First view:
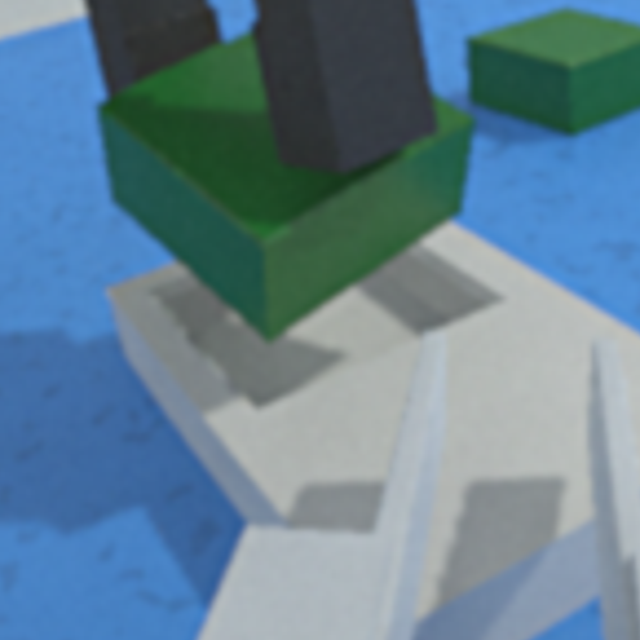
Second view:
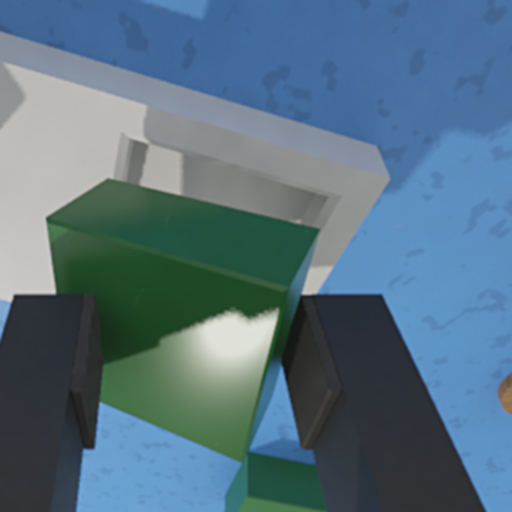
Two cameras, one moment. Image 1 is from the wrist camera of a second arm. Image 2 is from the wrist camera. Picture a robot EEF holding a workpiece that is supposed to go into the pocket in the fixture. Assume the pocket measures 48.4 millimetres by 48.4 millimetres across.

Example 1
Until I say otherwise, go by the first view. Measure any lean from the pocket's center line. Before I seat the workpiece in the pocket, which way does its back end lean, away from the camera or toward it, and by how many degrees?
Toward the camera, by 19 degrees.
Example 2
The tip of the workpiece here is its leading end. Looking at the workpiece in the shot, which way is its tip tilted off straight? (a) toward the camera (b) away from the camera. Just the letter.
b
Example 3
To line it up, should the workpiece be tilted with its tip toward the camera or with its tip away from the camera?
Tilt it 19° with its tip toward the camera.
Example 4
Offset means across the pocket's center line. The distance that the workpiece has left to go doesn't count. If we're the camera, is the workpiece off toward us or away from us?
toward us
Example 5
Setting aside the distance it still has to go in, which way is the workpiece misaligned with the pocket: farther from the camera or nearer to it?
Nearer
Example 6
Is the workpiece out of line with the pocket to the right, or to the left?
left
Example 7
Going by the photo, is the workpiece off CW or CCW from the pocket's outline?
It's off 13° CCW.
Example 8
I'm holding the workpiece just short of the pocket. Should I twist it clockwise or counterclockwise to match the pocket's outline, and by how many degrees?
Clockwise, 13 degrees.
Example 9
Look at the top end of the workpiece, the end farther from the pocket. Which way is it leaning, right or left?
Right
